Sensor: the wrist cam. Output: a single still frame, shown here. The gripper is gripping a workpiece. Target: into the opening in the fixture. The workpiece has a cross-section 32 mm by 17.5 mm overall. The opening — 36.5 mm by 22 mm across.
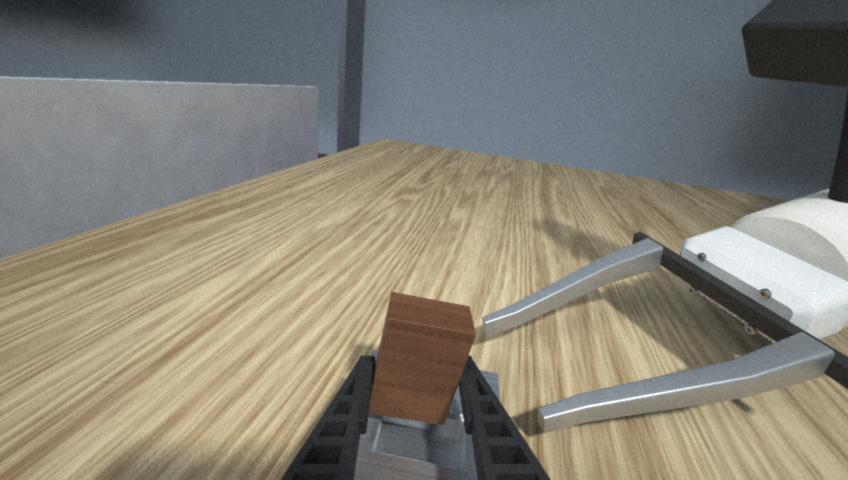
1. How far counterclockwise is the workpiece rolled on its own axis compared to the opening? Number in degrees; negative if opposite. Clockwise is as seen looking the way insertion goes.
8.0

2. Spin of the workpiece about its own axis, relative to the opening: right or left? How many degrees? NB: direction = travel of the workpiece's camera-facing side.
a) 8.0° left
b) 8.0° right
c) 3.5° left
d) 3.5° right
b

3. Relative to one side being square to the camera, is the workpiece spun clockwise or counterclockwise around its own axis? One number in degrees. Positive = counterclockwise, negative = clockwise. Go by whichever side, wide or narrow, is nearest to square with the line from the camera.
11.2

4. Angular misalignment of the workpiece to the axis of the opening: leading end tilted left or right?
Left

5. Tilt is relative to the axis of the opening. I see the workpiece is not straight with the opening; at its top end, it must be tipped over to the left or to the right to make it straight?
It must be tipped to the left.

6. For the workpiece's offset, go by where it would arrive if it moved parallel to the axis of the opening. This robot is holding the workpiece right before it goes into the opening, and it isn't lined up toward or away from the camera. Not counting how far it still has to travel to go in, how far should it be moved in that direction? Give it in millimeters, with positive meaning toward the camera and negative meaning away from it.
+8.3 mm

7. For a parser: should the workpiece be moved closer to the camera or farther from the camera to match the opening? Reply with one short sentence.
It should be moved closer to the camera.

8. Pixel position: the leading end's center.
(406, 402)

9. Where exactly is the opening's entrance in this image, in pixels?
(422, 431)

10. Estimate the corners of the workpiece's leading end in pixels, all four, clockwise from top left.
(371, 380), (441, 391), (443, 425), (366, 413)

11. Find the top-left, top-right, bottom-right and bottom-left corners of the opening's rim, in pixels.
(384, 402), (466, 418), (465, 466), (372, 446)

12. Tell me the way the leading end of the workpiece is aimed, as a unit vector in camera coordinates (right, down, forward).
[-0.21, 0.89, 0.40]

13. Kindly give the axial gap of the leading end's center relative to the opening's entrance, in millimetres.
6.0

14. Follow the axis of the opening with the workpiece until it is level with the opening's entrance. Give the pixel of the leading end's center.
(404, 412)
